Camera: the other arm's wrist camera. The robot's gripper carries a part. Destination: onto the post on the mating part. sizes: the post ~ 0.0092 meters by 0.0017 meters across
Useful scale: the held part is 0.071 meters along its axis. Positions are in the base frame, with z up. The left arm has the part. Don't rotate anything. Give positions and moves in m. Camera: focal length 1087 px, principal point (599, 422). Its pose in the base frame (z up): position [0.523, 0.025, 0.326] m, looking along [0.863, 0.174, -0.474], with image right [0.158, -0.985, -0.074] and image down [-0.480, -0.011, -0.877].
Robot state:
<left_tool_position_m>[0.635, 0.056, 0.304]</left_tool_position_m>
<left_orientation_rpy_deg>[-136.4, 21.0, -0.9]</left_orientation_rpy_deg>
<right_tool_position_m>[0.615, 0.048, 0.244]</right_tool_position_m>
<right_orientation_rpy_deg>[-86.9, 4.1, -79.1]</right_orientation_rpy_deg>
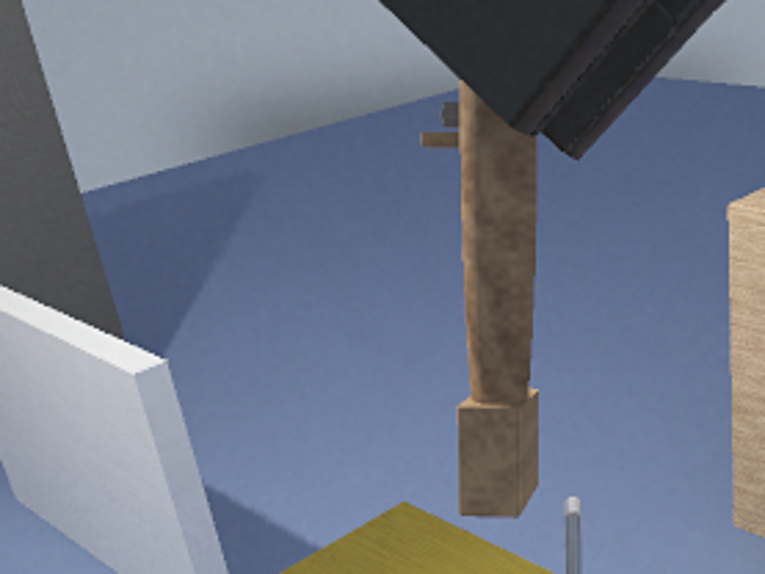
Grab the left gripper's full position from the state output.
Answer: [0.635, 0.056, 0.304]
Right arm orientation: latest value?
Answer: [-86.9, 4.1, -79.1]
